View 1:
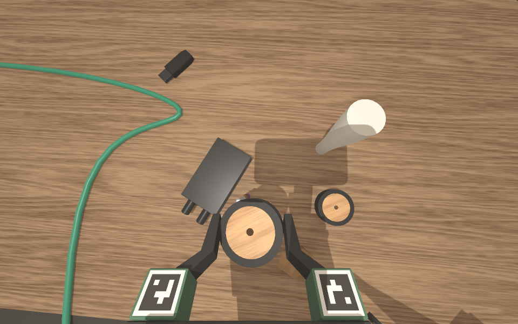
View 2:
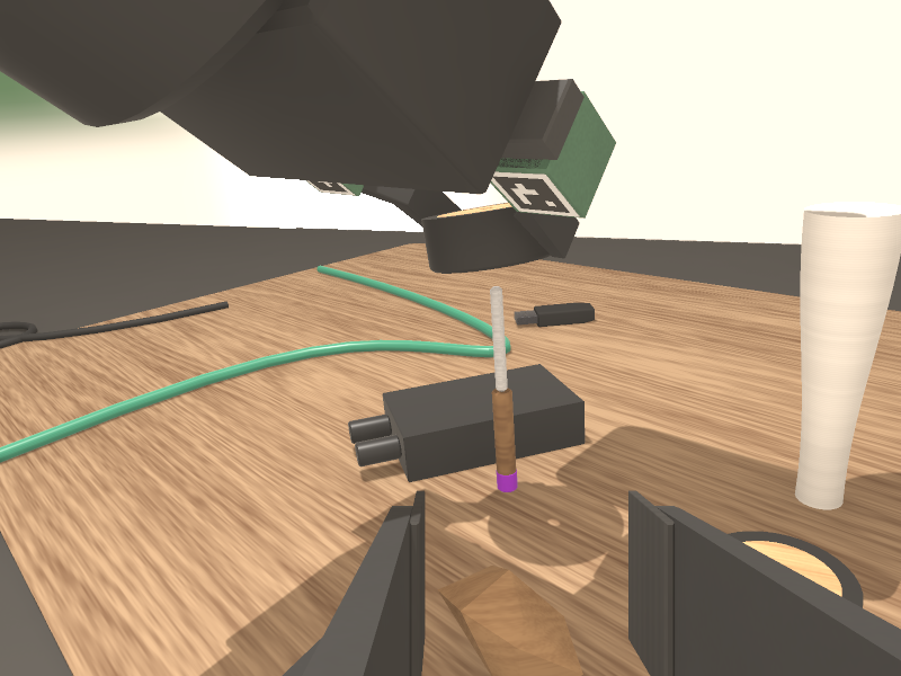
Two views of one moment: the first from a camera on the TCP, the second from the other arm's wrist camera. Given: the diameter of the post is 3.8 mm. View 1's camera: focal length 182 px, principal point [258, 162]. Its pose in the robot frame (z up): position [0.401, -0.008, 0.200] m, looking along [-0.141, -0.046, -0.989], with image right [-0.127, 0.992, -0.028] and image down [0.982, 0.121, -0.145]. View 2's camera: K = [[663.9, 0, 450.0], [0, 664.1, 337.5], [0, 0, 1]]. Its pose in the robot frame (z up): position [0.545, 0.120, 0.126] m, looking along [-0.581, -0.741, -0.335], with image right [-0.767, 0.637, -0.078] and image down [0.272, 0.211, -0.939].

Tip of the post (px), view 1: [238, 201]
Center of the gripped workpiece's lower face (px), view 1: [254, 227]
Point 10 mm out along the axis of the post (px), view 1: [235, 202]
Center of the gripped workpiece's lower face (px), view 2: [494, 260]
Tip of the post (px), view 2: [495, 287]
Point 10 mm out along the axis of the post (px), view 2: [494, 255]
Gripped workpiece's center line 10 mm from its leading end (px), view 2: [488, 223]
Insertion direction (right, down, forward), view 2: [0.08, 0.94, 0.34]
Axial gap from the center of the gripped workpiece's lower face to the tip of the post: 12.8 mm
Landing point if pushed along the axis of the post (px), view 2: [496, 305]
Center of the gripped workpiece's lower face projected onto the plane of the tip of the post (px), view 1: [255, 223]
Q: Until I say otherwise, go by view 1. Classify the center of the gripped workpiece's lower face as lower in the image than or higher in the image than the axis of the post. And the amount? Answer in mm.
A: Lower, 14.7 mm
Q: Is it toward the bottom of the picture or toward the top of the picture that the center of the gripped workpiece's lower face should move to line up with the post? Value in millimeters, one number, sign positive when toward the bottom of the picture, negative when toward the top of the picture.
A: -14.7
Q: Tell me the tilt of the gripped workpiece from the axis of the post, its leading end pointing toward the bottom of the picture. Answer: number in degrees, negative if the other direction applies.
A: 1
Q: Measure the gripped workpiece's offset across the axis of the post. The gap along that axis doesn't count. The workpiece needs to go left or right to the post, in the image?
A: Left
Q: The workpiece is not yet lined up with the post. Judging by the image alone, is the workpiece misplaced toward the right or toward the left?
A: Toward the right
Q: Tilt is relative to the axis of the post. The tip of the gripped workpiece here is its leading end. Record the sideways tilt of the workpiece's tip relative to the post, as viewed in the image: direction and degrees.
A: Right, 8°
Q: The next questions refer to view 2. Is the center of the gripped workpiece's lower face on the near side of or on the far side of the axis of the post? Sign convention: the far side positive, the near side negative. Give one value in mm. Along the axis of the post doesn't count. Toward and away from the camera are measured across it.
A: -19.2
